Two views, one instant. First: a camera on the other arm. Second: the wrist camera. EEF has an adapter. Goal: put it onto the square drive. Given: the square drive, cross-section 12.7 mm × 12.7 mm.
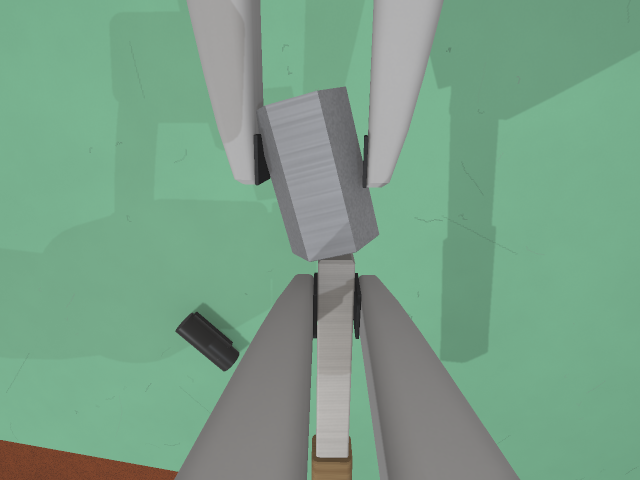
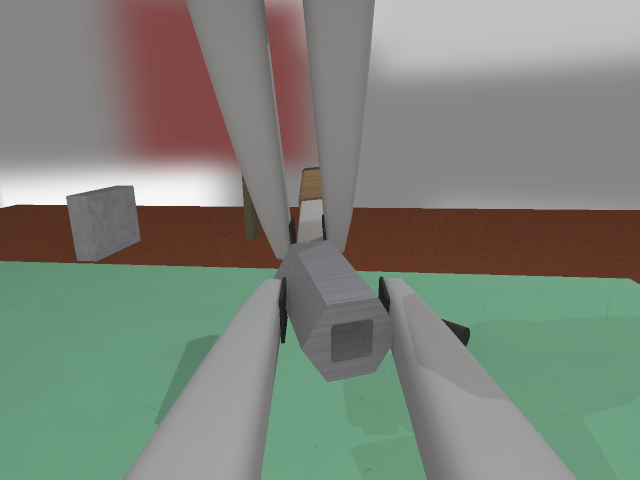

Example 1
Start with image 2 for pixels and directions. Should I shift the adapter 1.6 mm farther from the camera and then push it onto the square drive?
Not yet. Swing the adapter's rear end 15° left, pivoting on its leading end. Roll it 5° counterclockwise, as seen from its rear end. Then make that move, and guide it straight on.

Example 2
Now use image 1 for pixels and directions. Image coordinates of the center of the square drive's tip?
(336, 255)

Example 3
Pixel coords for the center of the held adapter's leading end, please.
(335, 244)

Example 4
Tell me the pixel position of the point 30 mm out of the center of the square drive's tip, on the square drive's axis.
(338, 169)

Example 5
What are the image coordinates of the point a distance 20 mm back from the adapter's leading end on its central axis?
(320, 188)

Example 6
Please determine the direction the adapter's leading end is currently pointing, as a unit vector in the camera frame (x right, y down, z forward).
[0.25, 0.93, 0.26]

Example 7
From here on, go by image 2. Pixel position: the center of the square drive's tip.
(311, 271)

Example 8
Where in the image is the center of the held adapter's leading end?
(311, 272)

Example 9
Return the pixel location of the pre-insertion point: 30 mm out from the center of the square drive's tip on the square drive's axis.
(309, 310)

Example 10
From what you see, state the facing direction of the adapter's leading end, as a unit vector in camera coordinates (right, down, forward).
[-0.27, -0.34, 0.90]

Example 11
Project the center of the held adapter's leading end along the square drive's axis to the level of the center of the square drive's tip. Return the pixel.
(311, 267)

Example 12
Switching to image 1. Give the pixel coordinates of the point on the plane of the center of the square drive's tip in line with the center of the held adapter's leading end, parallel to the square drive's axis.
(335, 256)
